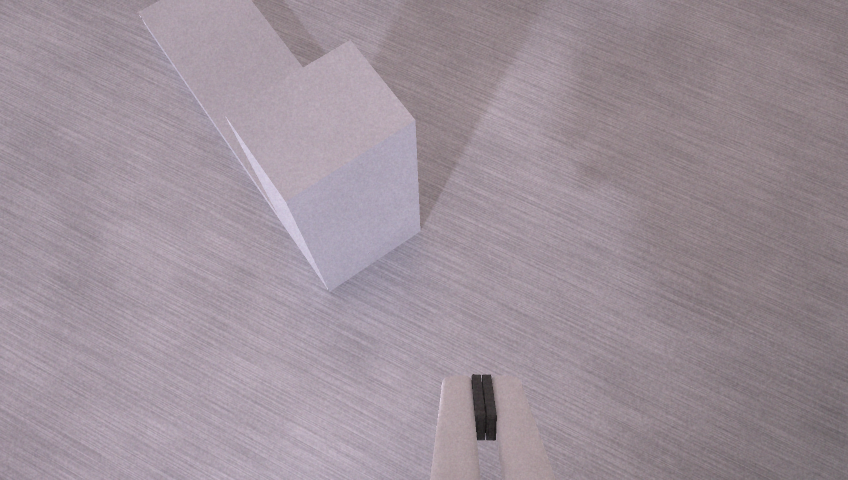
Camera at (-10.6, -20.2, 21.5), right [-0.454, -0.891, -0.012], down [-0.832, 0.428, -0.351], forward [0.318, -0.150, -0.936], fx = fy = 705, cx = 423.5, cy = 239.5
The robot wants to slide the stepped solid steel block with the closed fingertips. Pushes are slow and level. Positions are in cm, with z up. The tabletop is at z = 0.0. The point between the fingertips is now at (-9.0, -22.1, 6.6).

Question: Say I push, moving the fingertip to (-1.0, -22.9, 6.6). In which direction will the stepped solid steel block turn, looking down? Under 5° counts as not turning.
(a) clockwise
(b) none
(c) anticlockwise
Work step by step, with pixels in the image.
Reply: The push goes from (480, 385) to (352, 80).
In the image, it goes mostly up.
The center of mass is at (305, 146). Projected to the push's height, it's at (278, 68).
The push's line passes right of the center of mass.
Pushing up, right of the center of mass, turns it counterclockwise.
Answer: c
